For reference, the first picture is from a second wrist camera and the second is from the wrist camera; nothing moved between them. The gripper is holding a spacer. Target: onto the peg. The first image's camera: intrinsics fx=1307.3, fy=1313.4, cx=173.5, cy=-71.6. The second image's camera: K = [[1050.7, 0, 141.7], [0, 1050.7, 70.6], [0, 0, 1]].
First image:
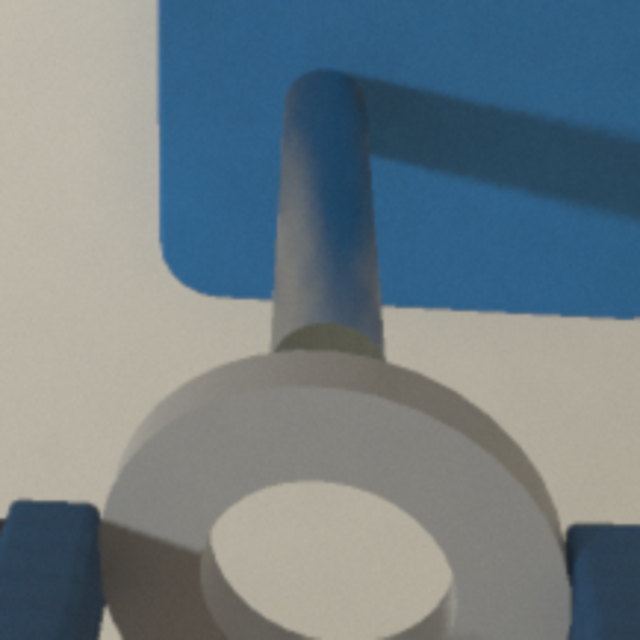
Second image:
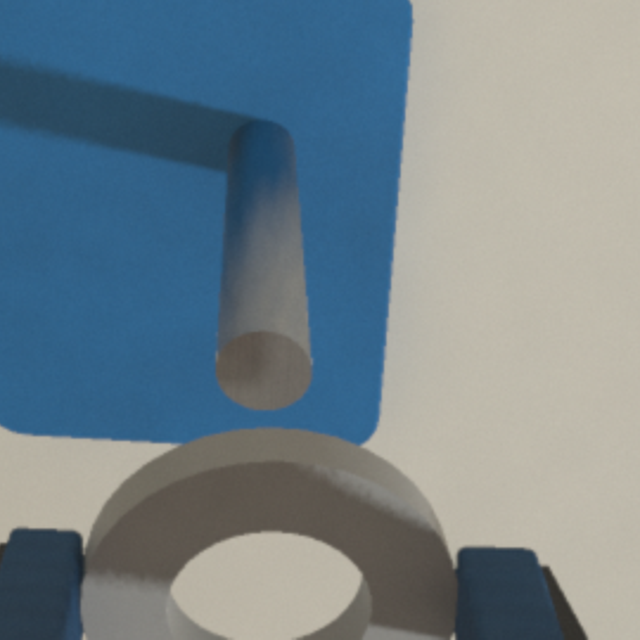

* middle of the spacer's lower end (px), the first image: (330, 543)
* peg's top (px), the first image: (327, 373)
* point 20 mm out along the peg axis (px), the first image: (329, 522)
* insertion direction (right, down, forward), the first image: [0.10, -0.30, 0.95]
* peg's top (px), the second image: (263, 371)
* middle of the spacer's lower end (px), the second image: (264, 571)
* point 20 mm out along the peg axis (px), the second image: (264, 494)
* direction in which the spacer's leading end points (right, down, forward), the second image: [0.02, -0.37, 0.93]
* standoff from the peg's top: 26.3 mm
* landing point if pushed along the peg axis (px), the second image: (263, 396)
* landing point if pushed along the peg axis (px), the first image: (328, 341)
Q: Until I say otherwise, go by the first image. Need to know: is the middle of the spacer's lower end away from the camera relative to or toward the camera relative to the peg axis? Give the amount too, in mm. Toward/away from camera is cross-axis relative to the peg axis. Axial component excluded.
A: 3.6 mm toward
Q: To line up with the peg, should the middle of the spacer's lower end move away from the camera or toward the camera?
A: away
